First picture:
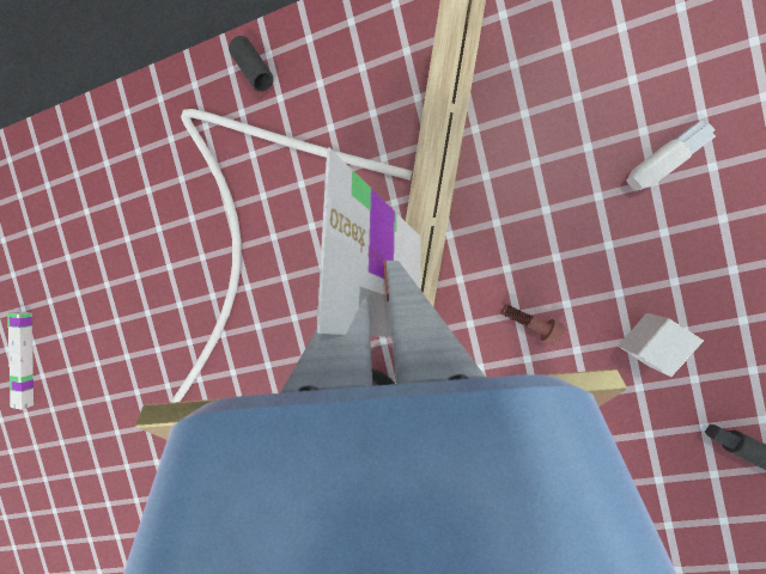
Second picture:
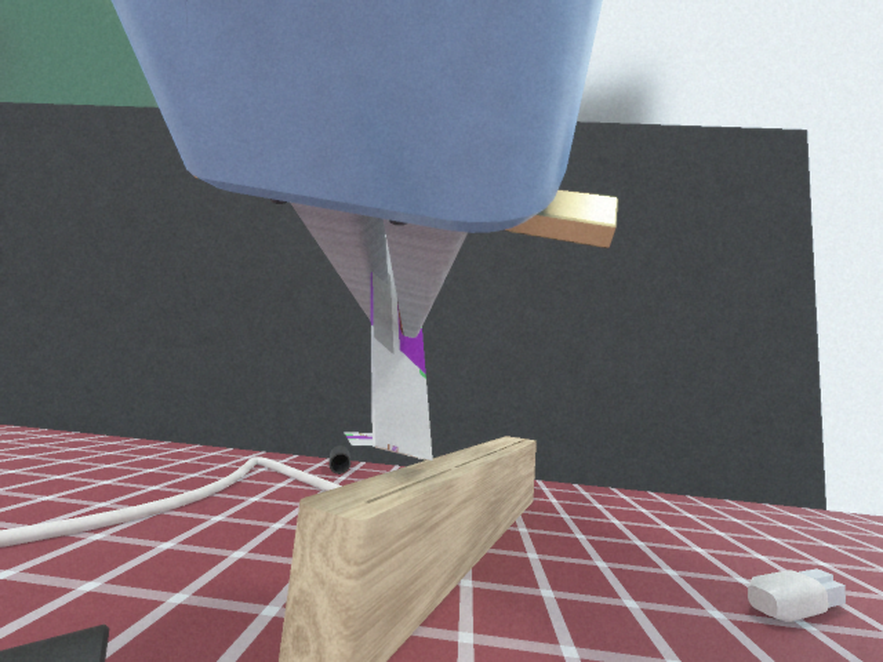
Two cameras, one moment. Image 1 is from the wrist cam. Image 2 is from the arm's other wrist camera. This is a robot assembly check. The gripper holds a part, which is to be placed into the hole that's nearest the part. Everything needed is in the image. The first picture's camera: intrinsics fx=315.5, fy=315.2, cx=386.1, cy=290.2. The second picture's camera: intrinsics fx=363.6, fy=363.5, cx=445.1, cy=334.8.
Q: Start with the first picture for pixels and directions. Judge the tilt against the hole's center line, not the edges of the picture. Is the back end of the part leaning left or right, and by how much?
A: Left, 15°

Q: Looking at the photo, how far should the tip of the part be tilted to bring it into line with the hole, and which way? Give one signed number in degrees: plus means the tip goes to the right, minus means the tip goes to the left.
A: -15°

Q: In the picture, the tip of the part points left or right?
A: right

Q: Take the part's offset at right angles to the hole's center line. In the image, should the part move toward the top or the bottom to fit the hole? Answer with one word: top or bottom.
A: top

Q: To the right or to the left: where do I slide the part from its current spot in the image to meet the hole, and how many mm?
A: To the right, 1.9 mm

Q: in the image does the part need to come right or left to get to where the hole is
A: right

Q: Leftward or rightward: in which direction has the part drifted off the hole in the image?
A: Leftward

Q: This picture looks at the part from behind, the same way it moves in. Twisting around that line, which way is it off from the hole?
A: Counterclockwise.

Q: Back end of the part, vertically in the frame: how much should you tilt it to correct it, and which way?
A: 13°, down

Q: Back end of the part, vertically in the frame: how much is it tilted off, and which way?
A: 13°, up
